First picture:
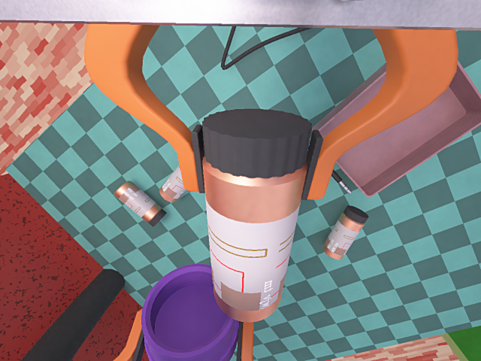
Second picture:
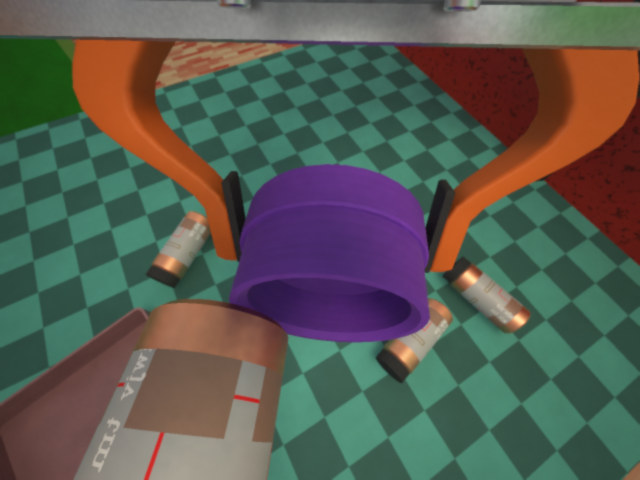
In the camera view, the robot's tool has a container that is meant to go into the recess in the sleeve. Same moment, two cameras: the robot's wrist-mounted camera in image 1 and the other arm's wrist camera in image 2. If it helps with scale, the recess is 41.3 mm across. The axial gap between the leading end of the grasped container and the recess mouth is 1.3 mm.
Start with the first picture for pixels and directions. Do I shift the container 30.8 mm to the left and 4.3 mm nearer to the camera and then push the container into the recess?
No. Swing the container's rear end 2° further from the camera, pivoting on its leading end. Then make that move, and guide it straight in.
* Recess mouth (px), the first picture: (191, 301)
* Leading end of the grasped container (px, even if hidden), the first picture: (247, 287)
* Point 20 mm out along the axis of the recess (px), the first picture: (187, 277)
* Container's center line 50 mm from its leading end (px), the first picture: (251, 220)
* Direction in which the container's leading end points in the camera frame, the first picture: [-0.02, 0.86, 0.52]
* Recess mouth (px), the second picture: (326, 317)
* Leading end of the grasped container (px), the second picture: (224, 323)
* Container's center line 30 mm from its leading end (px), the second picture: (186, 453)
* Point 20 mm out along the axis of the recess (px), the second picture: (318, 408)
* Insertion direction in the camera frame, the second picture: [0.10, -0.83, 0.54]
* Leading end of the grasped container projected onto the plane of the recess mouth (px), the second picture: (225, 318)
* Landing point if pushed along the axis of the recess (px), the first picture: (247, 289)
